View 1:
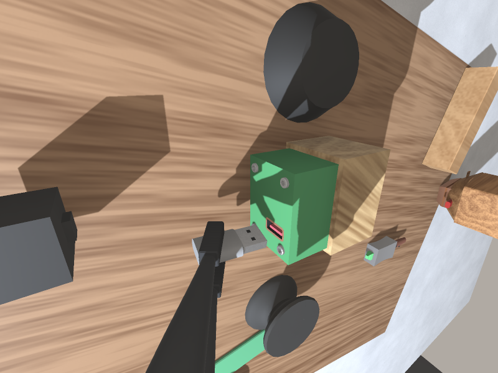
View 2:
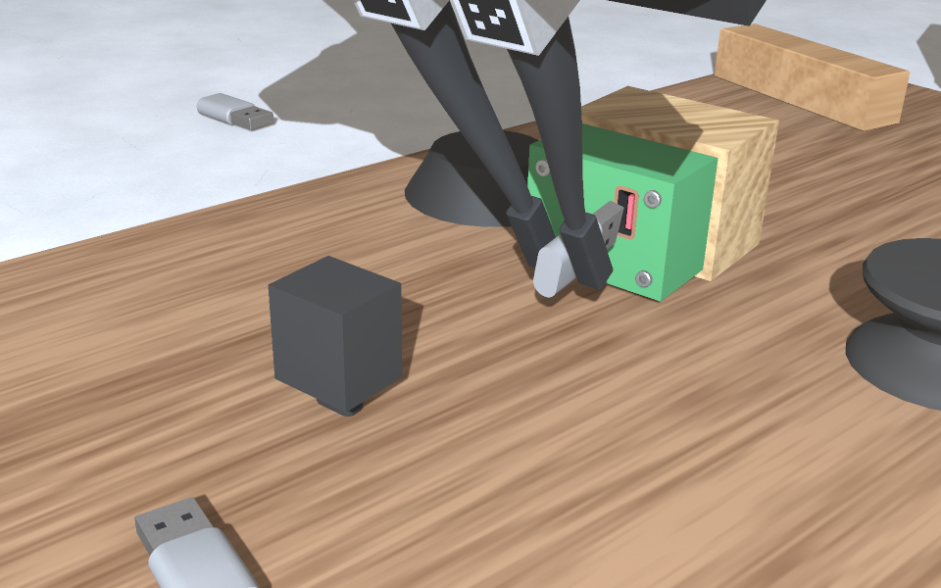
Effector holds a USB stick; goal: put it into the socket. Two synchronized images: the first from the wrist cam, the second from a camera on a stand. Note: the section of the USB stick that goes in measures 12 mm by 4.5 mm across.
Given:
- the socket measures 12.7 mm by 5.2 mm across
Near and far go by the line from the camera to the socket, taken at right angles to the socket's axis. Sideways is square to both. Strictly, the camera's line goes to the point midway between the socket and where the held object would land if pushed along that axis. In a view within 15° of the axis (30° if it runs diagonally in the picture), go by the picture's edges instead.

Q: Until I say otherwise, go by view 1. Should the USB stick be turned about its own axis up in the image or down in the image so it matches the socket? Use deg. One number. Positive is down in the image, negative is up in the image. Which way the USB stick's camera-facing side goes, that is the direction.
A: -11
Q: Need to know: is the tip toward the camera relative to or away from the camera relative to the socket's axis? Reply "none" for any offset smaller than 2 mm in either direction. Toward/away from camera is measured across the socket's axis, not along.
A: none
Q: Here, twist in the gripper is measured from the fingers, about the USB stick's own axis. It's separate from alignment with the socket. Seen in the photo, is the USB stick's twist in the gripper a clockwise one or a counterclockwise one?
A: It's a clockwise twist.
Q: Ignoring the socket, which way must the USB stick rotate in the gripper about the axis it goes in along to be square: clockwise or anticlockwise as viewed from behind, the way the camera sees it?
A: anticlockwise
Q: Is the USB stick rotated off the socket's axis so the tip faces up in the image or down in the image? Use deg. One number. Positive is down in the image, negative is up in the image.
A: +4
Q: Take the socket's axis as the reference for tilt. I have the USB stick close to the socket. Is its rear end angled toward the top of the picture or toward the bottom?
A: Top
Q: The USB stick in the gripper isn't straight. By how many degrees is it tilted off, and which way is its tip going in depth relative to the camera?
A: 5°, tip toward the camera
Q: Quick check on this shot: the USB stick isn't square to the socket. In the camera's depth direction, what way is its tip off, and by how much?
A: Toward the camera, 5°
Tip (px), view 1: (261, 235)
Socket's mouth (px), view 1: (274, 229)
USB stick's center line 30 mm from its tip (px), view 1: (199, 252)
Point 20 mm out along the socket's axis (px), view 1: (238, 241)
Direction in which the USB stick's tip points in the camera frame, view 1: [0.91, -0.16, 0.39]
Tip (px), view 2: (613, 221)
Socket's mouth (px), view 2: (625, 212)
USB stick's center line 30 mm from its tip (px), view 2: (550, 270)
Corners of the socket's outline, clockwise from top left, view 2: (618, 188), (635, 193), (631, 236), (614, 231)
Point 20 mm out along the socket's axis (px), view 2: (586, 236)
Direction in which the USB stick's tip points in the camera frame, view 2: [0.61, -0.45, 0.65]
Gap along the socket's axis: 0.0080 m
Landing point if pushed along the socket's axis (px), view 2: (627, 212)
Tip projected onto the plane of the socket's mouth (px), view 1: (274, 230)
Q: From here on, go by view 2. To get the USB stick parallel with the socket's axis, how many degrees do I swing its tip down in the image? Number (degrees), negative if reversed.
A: +4
